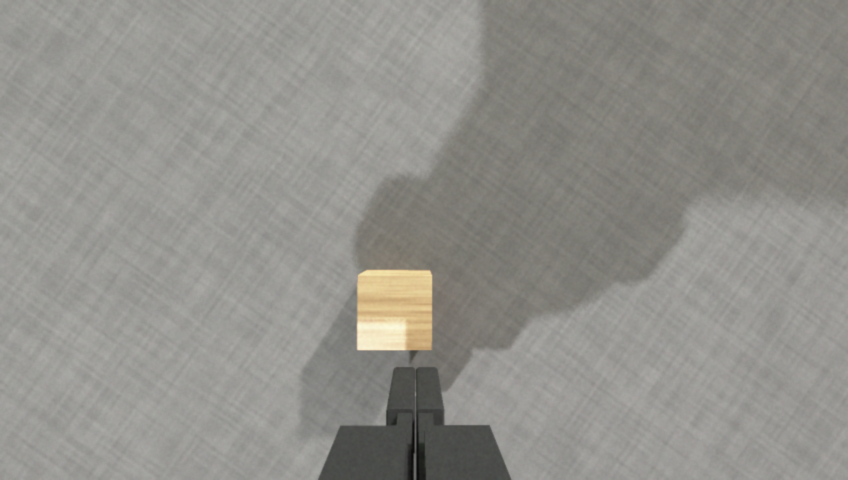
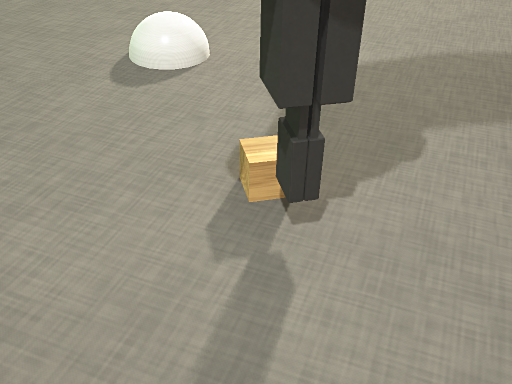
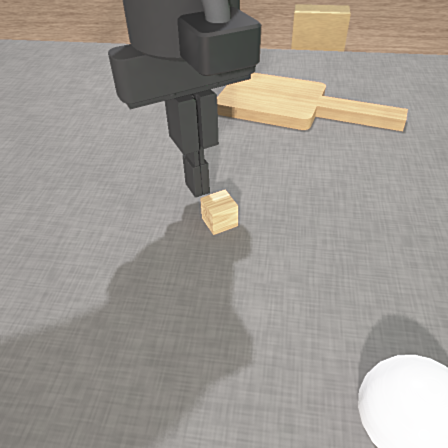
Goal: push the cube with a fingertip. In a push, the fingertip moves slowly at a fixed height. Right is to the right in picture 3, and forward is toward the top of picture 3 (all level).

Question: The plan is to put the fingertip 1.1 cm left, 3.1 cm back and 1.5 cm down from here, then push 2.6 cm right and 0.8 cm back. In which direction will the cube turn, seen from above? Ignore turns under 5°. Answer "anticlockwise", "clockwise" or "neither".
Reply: anticlockwise
